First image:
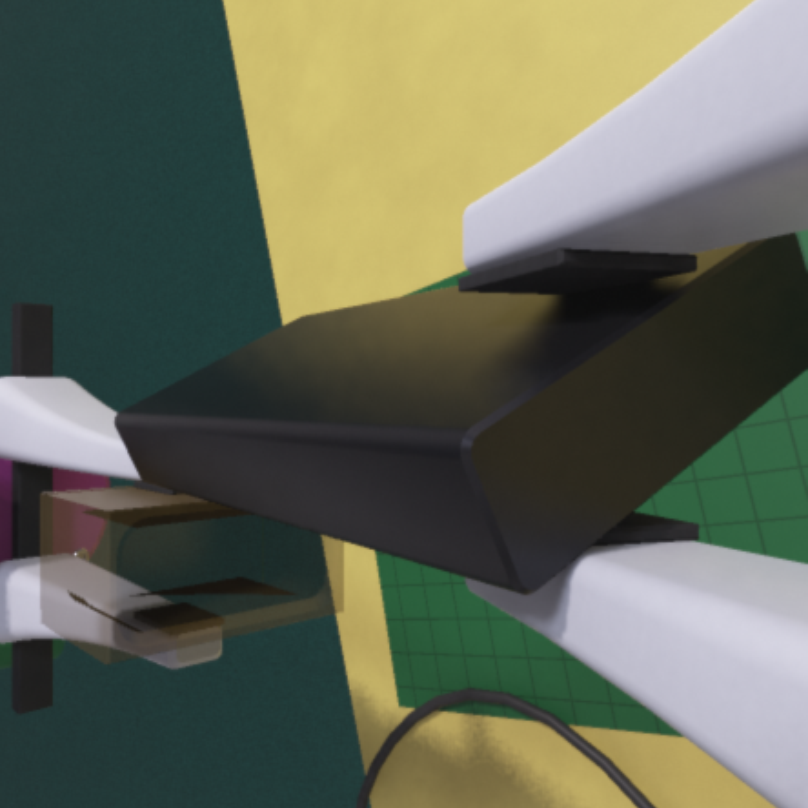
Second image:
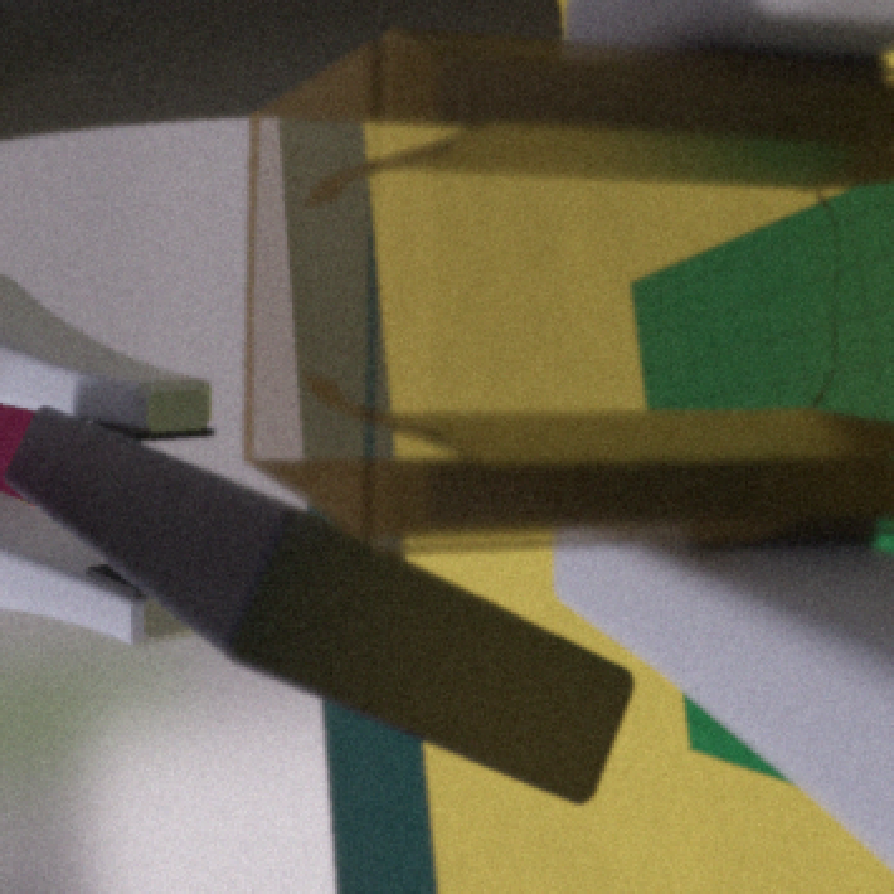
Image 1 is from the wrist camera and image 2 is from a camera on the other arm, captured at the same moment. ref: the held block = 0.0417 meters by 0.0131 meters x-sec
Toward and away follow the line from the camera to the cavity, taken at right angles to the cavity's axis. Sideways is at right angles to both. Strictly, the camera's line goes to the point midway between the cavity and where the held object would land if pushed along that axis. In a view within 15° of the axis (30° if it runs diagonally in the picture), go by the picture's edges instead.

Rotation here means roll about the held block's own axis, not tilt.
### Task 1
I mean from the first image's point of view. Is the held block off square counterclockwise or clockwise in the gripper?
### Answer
Counterclockwise
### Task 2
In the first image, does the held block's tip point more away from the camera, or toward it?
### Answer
Away
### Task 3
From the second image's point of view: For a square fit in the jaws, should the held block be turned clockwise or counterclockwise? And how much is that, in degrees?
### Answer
26° counterclockwise
